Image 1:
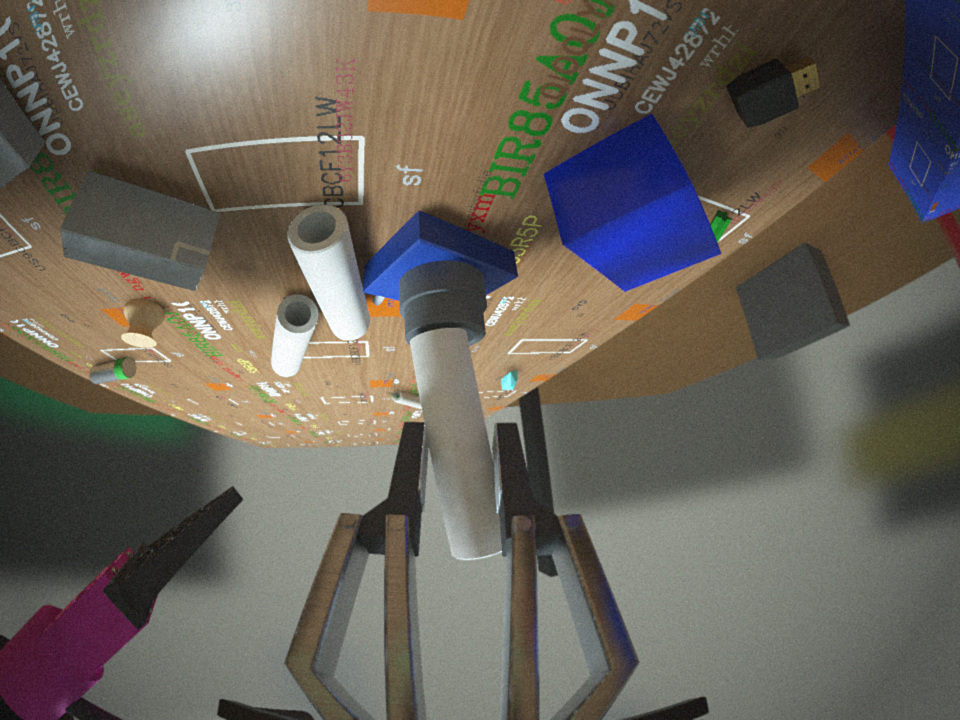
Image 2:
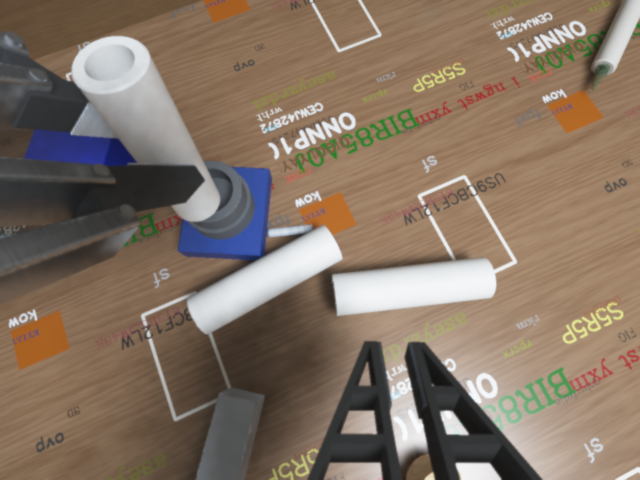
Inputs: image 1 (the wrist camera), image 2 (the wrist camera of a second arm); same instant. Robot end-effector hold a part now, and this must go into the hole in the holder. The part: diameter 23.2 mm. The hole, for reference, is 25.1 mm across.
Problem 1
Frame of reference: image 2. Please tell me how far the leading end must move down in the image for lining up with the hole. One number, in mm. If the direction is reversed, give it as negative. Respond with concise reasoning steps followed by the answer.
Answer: Leading end at [197, 201], hole at [208, 190]
Gap along the axis ≈ 2.7 mm
Pushed straight in, it lands at [198, 202]
Its miss has a component of 12.5 px down in the image
Scale that way ≈ 1.82 px/mm
Offset = 12.5 / 1.82 = 6.9 mm
Final answer: -6.9
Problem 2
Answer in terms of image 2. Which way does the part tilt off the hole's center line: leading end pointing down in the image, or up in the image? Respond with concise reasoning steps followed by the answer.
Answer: Leading end at [197, 201]
50 mm back along its center line: [157, 138]
If it were straight, that would be at [154, 153]
The difference has a component of 15.3 px up in the image
At about 2.36 px/mm, that's 15.3 / 2.36 = 6.5 mm
Its tail end leans asin(6.5 / 50) = 7° that way, so its leading end points down in the image
Final answer: down
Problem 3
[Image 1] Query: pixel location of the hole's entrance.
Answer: [445, 338]
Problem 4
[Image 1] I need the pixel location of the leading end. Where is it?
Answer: [438, 337]
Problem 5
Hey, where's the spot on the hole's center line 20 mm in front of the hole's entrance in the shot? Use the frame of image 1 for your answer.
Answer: [449, 383]
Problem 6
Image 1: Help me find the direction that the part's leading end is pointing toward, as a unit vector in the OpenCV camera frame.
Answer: [-0.20, -0.96, 0.21]
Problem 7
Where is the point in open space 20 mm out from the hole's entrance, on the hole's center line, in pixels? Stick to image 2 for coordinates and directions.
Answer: [196, 173]
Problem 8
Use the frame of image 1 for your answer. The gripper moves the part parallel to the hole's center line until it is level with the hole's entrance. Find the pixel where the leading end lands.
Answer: [437, 331]
